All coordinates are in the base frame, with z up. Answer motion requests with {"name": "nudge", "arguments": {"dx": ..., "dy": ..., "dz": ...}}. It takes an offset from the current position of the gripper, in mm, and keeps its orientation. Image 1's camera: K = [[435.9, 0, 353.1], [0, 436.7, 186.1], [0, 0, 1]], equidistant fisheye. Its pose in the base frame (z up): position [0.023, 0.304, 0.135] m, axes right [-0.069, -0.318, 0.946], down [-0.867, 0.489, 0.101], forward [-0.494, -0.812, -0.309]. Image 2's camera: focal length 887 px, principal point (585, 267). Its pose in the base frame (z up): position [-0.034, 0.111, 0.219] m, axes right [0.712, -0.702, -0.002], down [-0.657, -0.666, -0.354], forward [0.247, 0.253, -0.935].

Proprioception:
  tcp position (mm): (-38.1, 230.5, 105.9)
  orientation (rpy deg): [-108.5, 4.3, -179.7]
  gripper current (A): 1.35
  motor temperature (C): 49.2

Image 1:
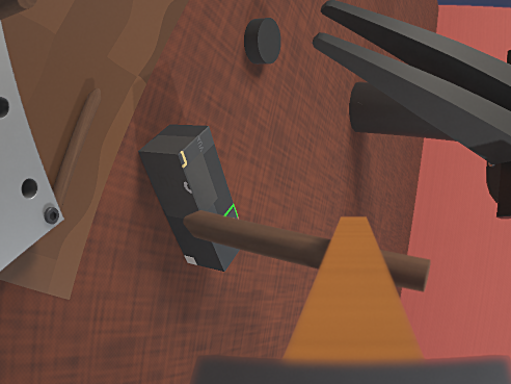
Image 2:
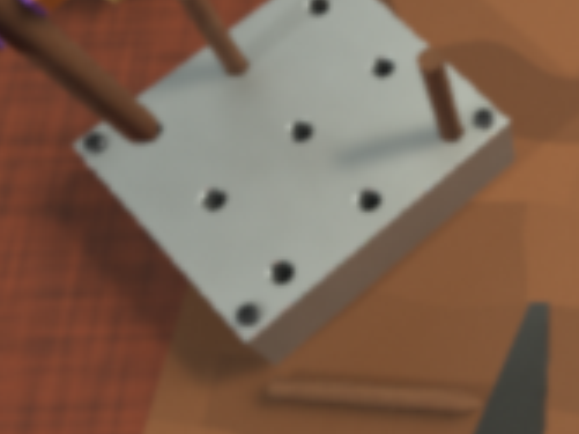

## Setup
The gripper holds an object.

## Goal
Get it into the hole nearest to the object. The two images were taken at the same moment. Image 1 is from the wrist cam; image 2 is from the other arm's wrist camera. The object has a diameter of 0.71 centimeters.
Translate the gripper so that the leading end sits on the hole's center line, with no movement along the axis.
{"name": "nudge", "arguments": {"dx": 0.6, "dy": 1.2, "dz": 0.0}}
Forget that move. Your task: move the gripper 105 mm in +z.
{"name": "nudge", "arguments": {"dx": 0.0, "dy": 0.0, "dz": 105.0}}
